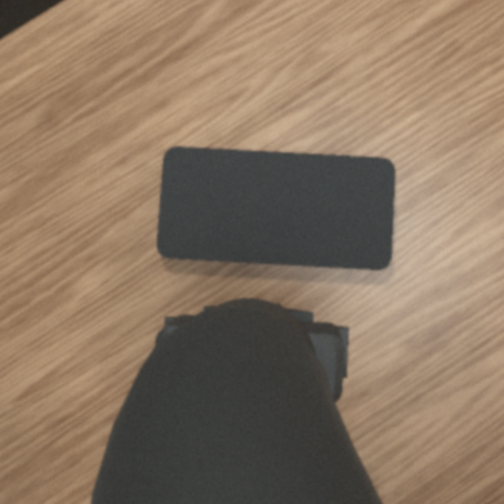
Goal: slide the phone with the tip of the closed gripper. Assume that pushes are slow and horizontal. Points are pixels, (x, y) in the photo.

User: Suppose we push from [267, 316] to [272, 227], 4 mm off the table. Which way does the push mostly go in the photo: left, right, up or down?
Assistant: up

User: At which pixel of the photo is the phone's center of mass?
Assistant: [276, 207]

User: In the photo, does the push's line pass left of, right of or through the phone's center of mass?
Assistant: Through it

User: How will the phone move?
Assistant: It slides along with almost no turn.
